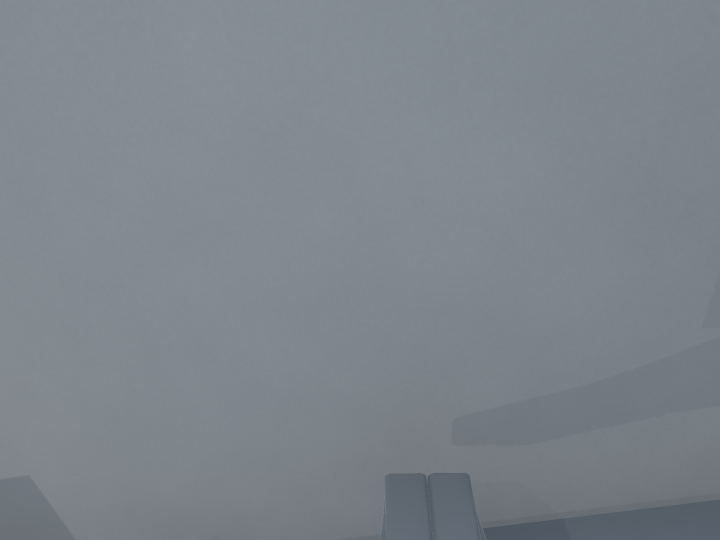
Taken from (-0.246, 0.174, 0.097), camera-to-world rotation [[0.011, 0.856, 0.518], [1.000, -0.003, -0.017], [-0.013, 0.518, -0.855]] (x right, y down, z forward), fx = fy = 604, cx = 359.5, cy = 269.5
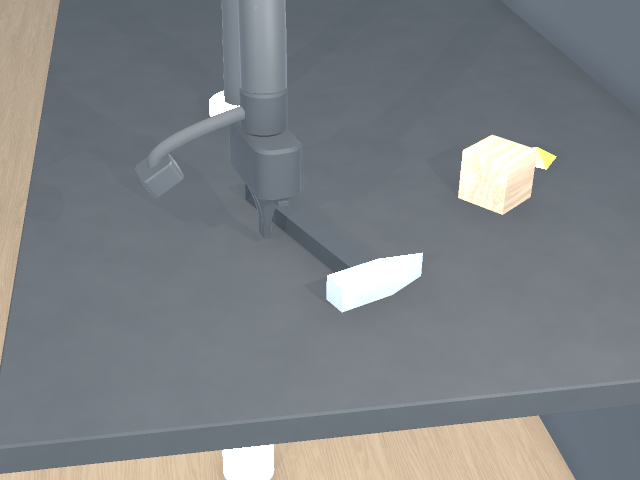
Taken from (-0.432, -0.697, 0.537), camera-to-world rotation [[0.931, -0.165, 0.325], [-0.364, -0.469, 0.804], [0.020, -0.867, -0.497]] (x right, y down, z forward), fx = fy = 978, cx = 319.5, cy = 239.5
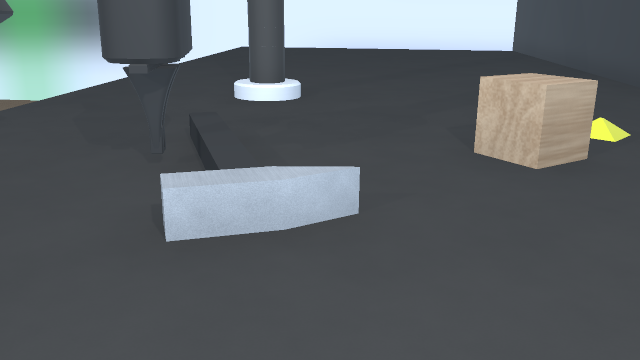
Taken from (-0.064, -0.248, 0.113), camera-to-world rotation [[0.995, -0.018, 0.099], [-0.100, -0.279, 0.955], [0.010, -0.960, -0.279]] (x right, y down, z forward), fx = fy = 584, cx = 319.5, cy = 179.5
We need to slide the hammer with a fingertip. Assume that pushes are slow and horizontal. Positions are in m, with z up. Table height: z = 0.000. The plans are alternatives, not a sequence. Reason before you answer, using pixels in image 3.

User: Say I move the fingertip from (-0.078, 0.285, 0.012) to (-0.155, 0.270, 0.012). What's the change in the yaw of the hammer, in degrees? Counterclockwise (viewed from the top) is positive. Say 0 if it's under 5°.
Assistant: Center of mass: (242, 191)
Path: (245, 123) to (156, 128)
Looking along the push, its line passes 0.211 m right of the center of mass.
Pushing on the right turns it counterclockwise.
Answer: 16

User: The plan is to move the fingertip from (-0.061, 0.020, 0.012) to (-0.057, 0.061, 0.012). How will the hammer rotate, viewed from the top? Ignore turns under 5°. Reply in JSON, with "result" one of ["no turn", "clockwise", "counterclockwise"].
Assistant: Center of mass: (242, 191)
Path: (268, 224) to (274, 198)
Looking along the push, its line passes 0.019 m right of the center of mass.
Pushing on the right turns it counterclockwise.
Answer: {"result": "counterclockwise"}

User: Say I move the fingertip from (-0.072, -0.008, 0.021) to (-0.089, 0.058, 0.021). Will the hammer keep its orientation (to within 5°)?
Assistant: Center of mass: (242, 191)
Path: (242, 228) to (215, 186)
Looking along the push, its line passes 0.016 m left of the center of mass.
Pushing on the left turns it clockwise.
Answer: No.

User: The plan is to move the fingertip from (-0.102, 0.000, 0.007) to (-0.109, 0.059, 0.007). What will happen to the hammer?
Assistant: Center of mass: (242, 191)
Path: (176, 253) to (178, 210)
Looking along the push, its line passes 0.036 m left of the center of mass.
Pushing on the left turns it clockwise.
Answer: It slides, and turns clockwise by about 30° (seen from above).
